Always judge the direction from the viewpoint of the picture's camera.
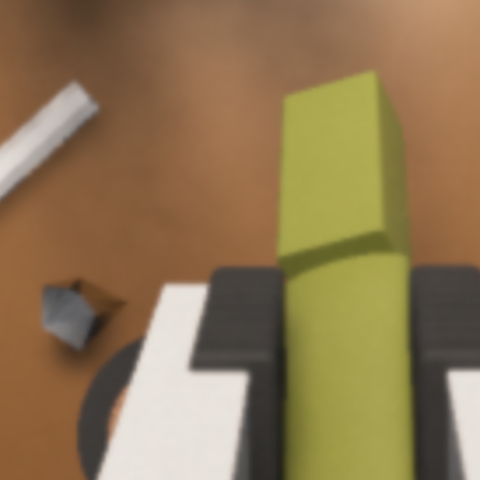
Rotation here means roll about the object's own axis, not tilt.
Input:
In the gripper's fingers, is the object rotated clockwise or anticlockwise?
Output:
Anticlockwise

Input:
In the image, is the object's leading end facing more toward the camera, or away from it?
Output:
Away

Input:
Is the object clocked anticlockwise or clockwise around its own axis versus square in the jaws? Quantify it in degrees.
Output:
Anticlockwise, 20°
